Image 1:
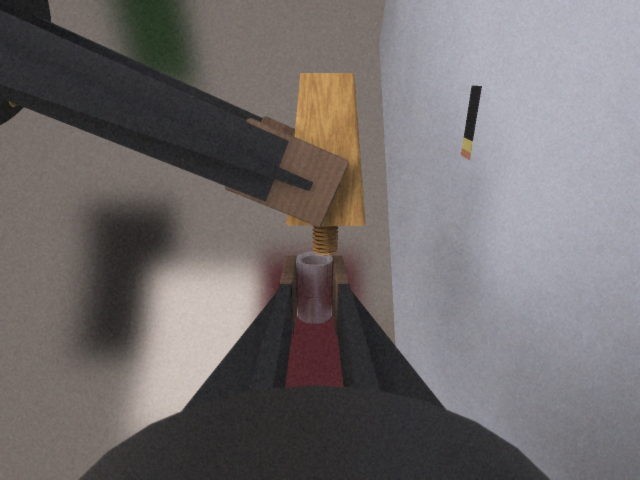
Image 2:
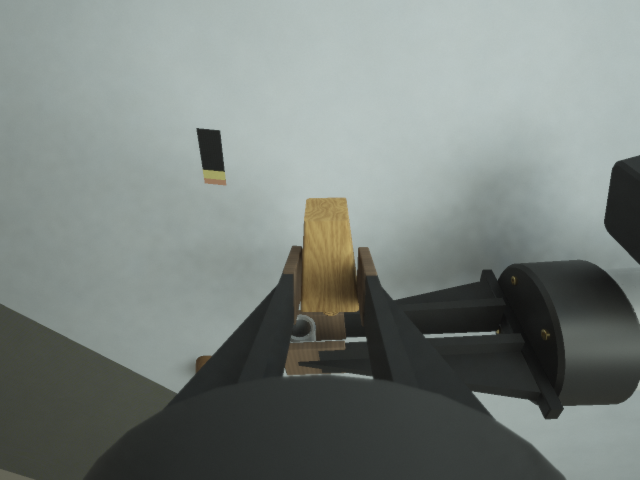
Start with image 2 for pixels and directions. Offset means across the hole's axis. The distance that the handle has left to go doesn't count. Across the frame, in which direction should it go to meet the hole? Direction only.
left

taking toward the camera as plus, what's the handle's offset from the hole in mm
-3.3 mm

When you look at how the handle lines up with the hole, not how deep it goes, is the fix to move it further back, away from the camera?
No

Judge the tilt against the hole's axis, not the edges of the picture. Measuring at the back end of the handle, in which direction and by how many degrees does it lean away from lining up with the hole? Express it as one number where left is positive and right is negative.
+3°

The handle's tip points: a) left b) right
b
